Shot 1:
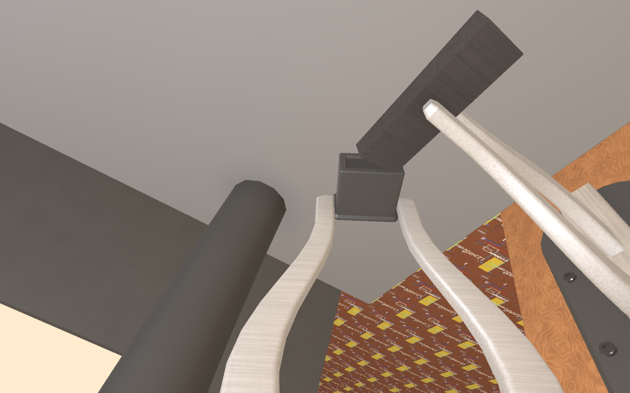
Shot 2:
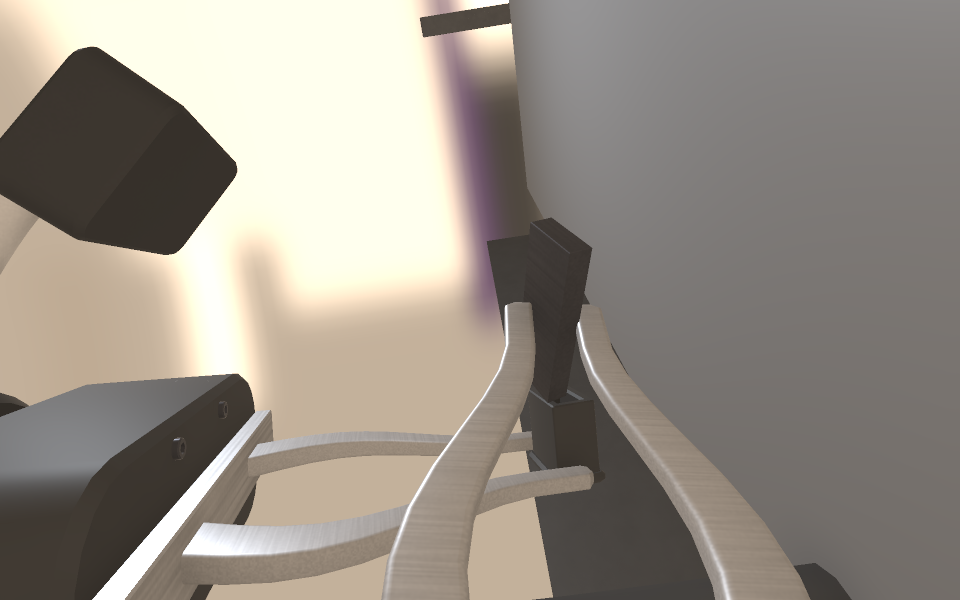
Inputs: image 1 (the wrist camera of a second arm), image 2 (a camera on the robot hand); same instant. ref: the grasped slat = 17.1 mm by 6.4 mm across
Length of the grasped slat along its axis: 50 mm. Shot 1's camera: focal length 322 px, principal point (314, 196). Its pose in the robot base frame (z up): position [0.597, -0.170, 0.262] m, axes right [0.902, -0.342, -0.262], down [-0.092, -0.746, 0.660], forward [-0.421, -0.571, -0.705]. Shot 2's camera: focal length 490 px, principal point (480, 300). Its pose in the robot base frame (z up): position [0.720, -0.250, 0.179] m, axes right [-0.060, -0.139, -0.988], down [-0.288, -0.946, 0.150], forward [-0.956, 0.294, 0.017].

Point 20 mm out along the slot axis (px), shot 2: (553, 329)
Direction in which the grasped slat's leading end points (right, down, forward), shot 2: [-0.02, 0.81, 0.59]
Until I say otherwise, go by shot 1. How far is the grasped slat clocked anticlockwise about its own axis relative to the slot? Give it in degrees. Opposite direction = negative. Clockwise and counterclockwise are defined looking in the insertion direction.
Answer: 13
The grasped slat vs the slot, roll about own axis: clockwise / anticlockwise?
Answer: Anticlockwise
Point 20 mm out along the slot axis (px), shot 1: (378, 113)
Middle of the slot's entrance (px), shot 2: (558, 393)
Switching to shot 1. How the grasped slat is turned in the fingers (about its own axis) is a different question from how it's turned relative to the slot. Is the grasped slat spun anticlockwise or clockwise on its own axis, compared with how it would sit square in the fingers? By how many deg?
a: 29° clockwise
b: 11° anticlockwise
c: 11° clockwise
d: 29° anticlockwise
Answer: d
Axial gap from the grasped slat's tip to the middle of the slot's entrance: 5.0 mm
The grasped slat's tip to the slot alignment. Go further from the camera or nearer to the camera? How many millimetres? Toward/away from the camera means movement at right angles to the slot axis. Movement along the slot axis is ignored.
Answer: Further, 5.3 mm
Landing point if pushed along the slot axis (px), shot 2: (542, 396)
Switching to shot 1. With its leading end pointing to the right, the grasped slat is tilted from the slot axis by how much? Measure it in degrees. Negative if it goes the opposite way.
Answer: -33
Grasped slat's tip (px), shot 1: (375, 159)
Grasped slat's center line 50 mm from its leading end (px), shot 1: (500, 33)
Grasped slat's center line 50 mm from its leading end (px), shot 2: (560, 234)
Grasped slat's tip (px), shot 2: (541, 380)
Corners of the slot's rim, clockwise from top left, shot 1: (347, 156), (393, 158), (396, 168), (347, 167)
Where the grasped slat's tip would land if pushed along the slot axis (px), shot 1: (373, 171)
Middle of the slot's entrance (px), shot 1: (370, 162)
